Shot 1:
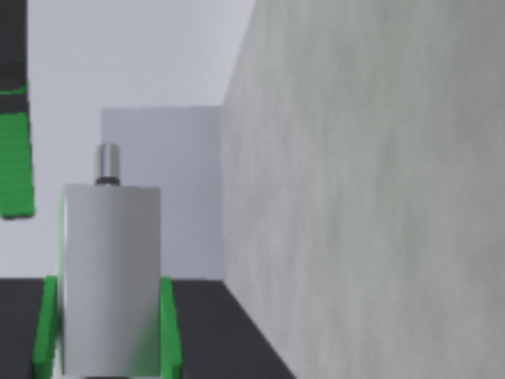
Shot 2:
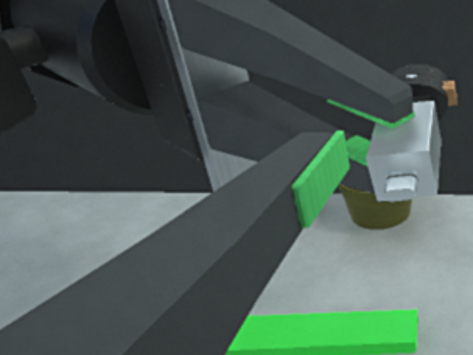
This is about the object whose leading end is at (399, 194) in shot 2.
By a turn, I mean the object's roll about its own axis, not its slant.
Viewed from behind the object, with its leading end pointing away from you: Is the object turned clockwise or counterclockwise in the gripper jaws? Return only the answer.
clockwise
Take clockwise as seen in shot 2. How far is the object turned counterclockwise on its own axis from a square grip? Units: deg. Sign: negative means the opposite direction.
+8
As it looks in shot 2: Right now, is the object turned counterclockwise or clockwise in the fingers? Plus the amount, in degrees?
counterclockwise, 8°
